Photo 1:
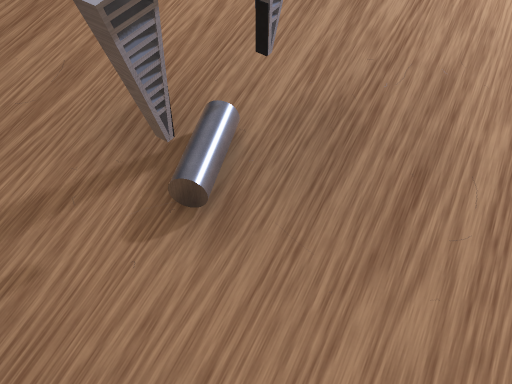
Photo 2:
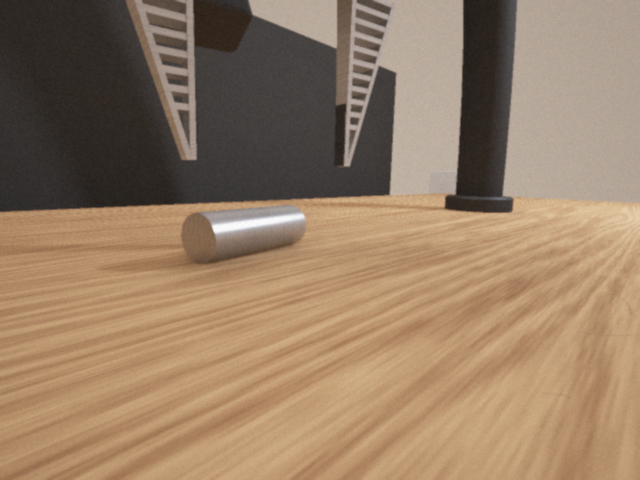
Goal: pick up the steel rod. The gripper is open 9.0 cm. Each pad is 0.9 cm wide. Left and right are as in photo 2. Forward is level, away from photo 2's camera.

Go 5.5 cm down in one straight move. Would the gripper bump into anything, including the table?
Yes
